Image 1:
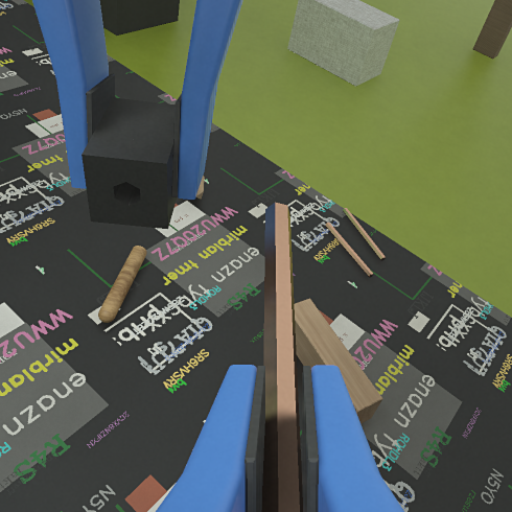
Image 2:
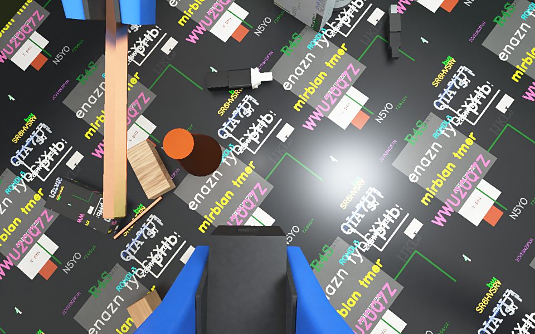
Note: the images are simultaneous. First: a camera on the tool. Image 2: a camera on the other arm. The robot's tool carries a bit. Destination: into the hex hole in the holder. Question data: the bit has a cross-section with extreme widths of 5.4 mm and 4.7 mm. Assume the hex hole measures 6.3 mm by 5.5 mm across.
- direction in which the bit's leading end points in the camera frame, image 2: [0.02, 1.00, -0.06]
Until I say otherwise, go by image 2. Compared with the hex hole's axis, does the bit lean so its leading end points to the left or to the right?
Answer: right
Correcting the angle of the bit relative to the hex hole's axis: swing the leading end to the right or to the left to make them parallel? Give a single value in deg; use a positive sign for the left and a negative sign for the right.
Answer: 2.3
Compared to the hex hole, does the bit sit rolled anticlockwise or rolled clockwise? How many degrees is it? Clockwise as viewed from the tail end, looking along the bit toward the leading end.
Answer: anticlockwise, 18.2°
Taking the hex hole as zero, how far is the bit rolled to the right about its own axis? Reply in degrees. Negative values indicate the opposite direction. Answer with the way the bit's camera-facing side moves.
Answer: 18.2
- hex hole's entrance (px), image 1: (127, 193)
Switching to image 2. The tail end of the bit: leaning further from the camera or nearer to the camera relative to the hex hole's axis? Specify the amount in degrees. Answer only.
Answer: nearer, 0.4°
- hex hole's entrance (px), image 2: (248, 230)
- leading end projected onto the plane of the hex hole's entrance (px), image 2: (114, 229)
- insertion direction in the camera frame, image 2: [-0.02, 1.00, -0.08]
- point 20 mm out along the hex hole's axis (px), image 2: (250, 150)
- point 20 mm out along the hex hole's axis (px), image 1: (100, 260)
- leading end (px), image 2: (114, 217)
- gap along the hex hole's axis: 2.8 mm
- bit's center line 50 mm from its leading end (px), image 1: (281, 438)
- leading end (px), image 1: (277, 211)
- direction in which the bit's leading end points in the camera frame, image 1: [-0.03, -0.62, 0.78]
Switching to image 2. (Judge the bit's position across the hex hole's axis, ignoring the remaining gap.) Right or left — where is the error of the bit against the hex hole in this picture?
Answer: Left
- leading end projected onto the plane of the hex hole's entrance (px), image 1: (278, 202)
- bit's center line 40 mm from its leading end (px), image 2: (117, 53)
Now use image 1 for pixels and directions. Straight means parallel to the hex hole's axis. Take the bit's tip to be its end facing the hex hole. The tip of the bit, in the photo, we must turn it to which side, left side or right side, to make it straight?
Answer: right
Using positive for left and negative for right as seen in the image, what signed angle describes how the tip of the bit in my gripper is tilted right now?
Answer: 2.0°
